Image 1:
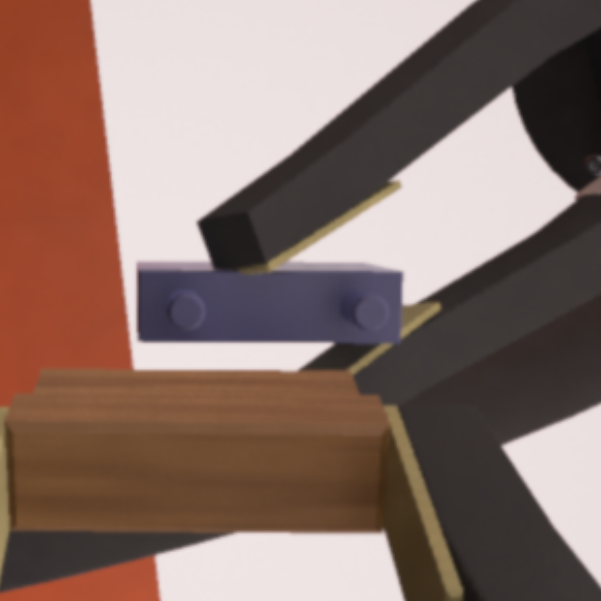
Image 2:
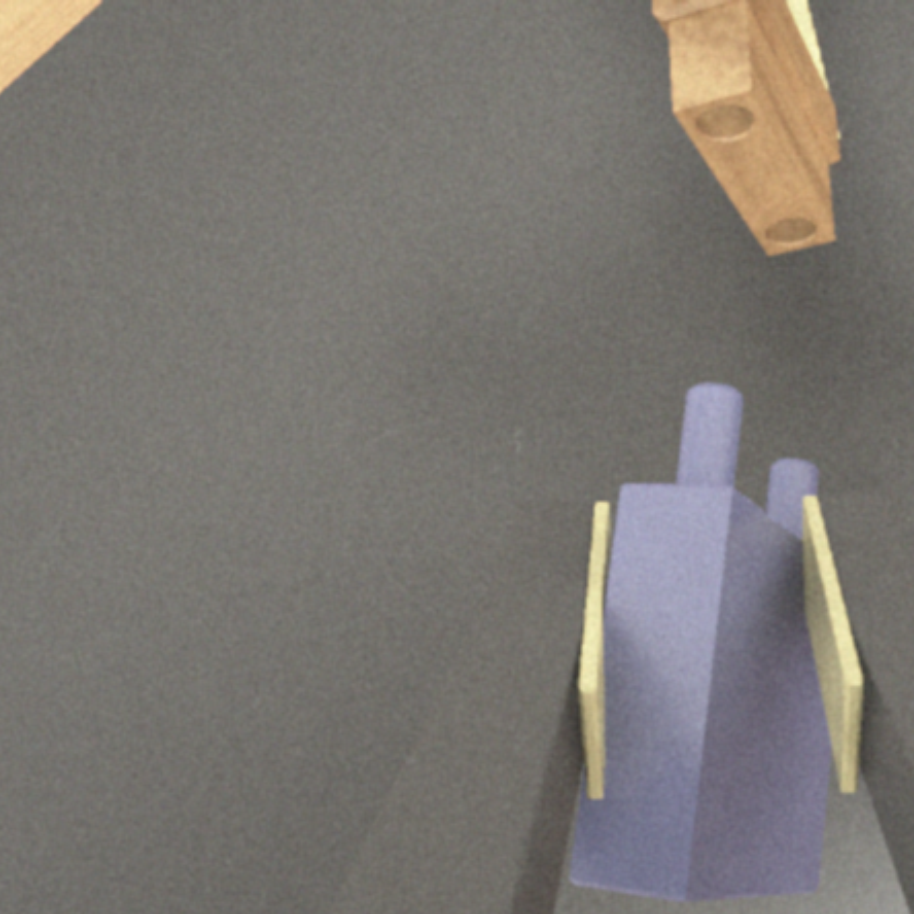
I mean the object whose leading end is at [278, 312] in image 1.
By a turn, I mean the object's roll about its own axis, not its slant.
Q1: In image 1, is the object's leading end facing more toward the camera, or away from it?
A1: Toward

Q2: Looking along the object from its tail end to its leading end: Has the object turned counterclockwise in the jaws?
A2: Yes

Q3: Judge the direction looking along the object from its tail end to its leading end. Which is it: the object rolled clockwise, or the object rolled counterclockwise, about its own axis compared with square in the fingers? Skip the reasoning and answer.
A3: Counterclockwise
